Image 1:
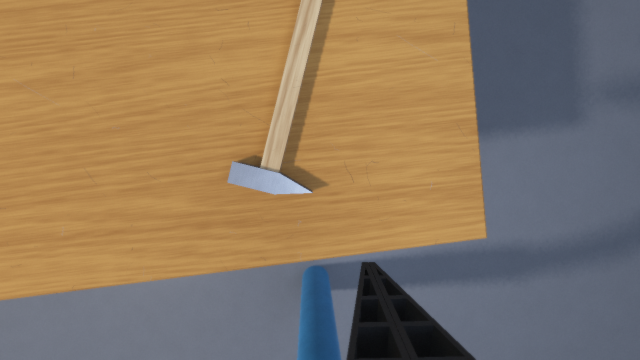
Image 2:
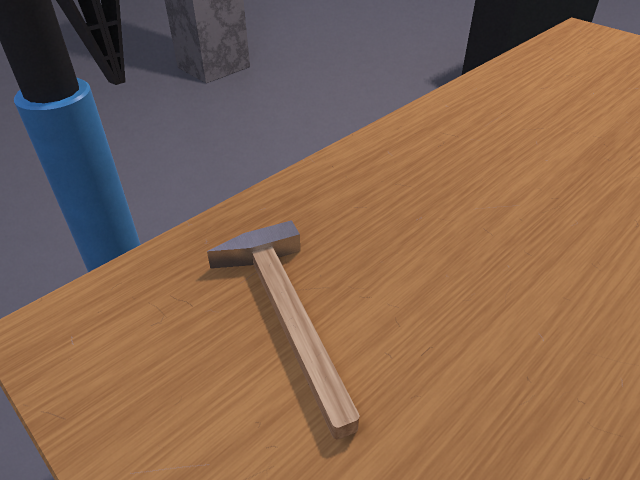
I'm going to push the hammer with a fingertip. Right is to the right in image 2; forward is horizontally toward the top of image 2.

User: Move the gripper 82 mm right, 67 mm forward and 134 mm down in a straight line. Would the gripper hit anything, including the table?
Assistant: No.
